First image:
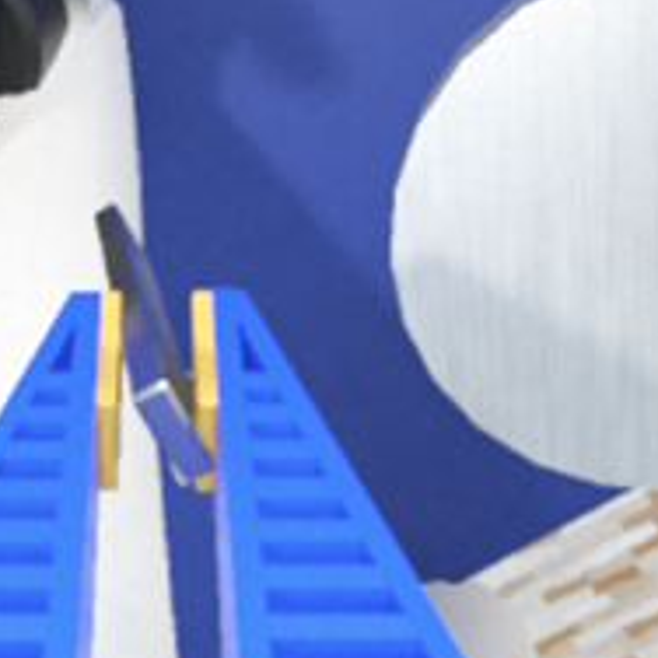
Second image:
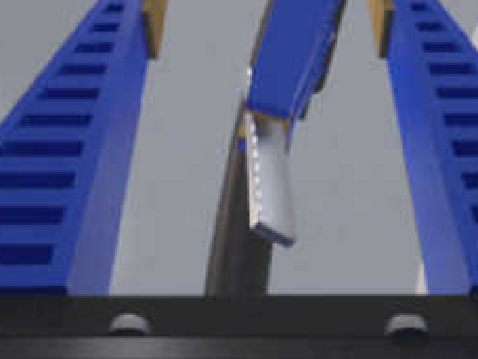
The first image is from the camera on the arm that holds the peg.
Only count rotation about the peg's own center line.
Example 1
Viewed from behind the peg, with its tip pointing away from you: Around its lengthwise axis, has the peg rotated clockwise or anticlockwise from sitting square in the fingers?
Anticlockwise
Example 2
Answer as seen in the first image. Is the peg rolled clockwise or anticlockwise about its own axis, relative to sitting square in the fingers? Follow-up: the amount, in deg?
Anticlockwise, 27°
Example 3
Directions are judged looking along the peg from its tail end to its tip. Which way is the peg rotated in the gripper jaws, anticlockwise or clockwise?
Anticlockwise
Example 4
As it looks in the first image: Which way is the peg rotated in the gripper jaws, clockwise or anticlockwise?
Anticlockwise
